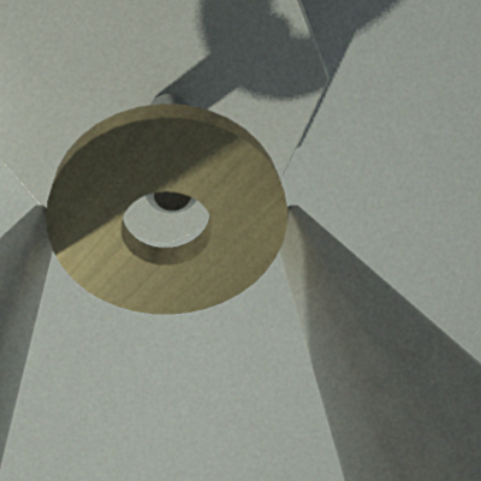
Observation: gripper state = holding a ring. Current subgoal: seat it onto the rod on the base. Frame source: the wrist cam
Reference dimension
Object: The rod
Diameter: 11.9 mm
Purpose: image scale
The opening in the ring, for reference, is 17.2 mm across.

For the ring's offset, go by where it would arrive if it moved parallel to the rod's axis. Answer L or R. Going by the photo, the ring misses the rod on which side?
L
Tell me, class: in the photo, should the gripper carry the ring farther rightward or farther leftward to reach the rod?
It should carry it farther rightward.
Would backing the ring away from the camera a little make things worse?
No
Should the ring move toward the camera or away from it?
away
